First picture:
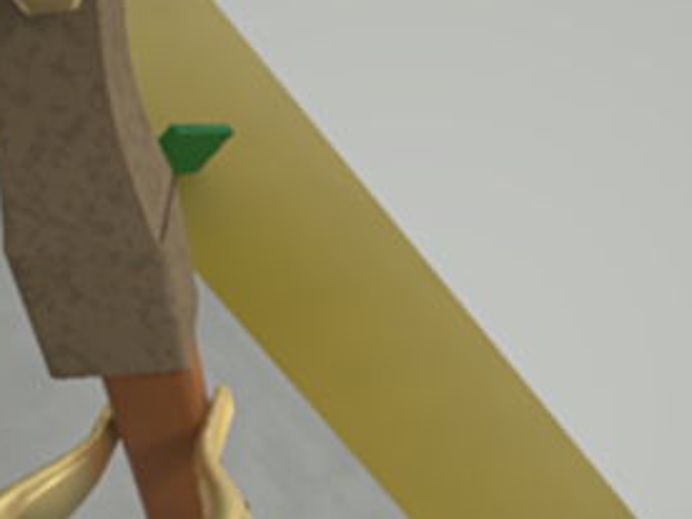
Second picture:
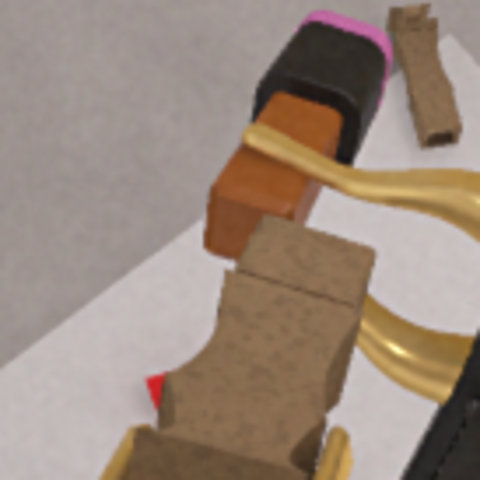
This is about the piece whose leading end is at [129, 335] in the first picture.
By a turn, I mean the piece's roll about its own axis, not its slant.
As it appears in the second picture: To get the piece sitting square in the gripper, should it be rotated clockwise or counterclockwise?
Counterclockwise
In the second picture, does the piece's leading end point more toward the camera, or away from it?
Away
